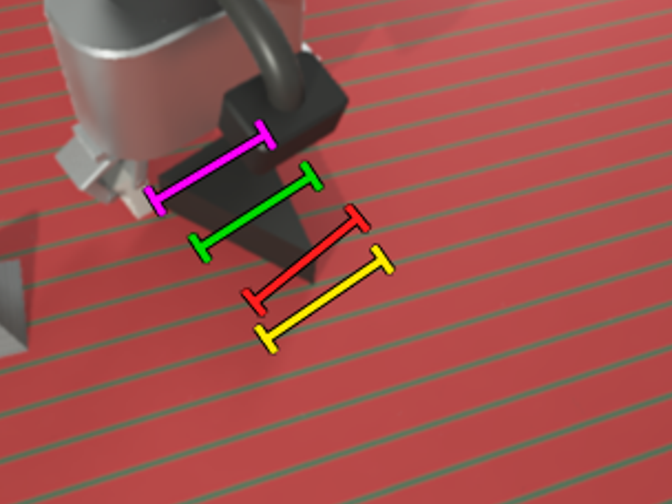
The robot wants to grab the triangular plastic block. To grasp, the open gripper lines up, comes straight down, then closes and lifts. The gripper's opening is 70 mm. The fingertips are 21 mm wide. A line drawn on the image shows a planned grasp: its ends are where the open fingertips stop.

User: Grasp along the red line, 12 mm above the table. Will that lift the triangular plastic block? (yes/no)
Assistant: yes
